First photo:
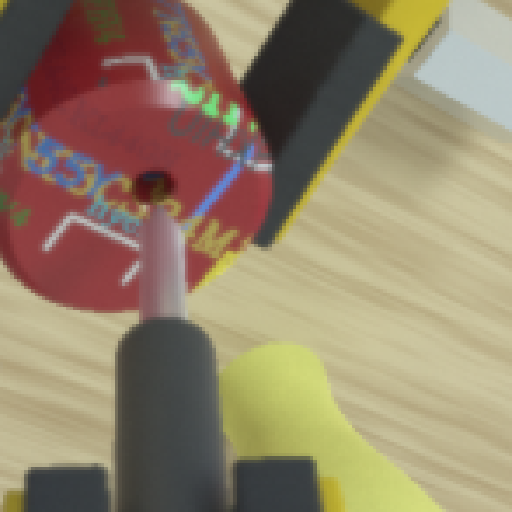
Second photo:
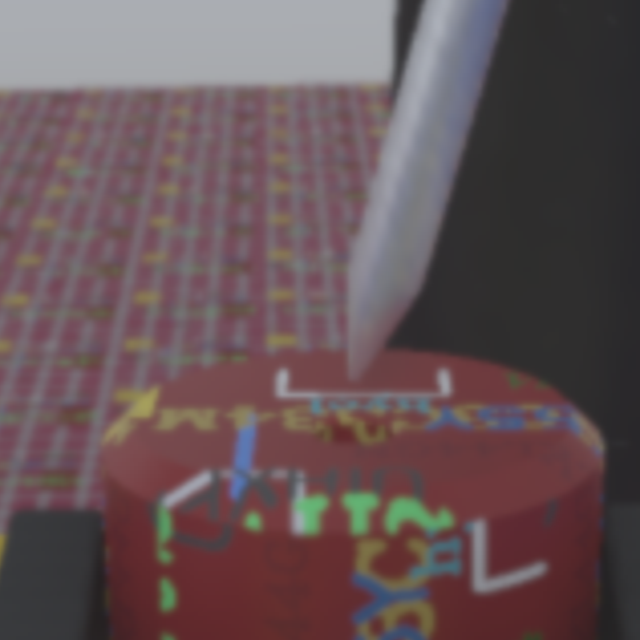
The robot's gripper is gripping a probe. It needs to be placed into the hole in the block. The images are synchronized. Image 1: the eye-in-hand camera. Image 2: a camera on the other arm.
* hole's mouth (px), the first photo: (152, 190)
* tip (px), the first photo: (159, 207)
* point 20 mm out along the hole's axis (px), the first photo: (190, 295)
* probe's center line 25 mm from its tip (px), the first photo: (163, 311)
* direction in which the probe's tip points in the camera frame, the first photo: [0.00, -0.50, 0.86]
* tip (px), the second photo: (354, 379)
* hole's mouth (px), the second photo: (354, 428)
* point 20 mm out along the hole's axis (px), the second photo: (352, 142)
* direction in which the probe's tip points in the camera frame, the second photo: [-0.26, 0.91, 0.33]
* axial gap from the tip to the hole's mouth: 4 mm
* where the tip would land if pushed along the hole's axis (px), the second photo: (355, 429)
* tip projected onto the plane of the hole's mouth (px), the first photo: (152, 189)
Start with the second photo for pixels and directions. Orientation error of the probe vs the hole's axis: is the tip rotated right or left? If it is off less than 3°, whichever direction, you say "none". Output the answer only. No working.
left
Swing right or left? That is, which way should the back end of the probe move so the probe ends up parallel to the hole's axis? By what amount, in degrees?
left, 16°
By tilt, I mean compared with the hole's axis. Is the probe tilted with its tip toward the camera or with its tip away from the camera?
It's tilted 3° with its tip away from the camera.
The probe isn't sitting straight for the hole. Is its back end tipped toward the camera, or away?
Toward
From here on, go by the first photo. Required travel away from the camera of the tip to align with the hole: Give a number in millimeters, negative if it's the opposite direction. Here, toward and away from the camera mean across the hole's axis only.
0
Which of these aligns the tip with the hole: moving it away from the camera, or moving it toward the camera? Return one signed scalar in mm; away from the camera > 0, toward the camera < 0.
0
